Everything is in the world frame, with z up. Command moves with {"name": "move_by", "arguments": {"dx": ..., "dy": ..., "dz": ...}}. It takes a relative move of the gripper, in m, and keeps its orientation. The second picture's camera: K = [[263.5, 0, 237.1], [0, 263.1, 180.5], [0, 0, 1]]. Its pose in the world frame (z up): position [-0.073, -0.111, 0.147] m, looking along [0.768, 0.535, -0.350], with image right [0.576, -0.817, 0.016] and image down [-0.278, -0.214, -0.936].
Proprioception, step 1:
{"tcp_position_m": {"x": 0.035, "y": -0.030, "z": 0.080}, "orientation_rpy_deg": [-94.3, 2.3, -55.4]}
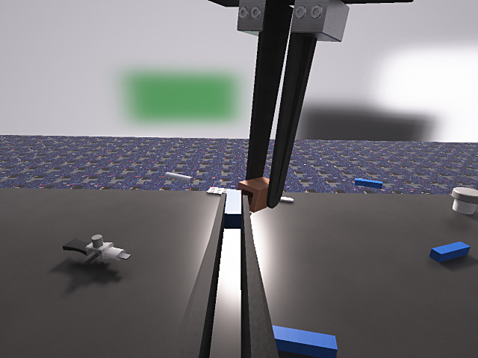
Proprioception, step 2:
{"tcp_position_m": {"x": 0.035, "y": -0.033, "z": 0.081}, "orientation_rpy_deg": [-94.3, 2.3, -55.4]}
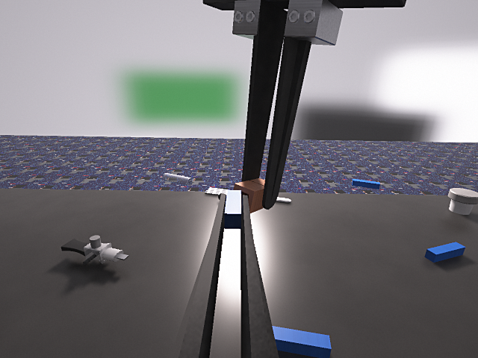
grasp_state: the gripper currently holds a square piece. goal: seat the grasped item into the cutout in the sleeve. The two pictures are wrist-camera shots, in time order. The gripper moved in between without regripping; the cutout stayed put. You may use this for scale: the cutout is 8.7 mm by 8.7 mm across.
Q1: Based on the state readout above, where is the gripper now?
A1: {"x": 0.035, "y": -0.033, "z": 0.081}

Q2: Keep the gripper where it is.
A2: {"name": "move_by", "arguments": {"dx": 0.000, "dy": 0.000, "dz": 0.000}}

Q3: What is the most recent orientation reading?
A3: [-94.3, 2.3, -55.4]

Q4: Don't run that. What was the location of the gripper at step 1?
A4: {"x": 0.035, "y": -0.030, "z": 0.080}
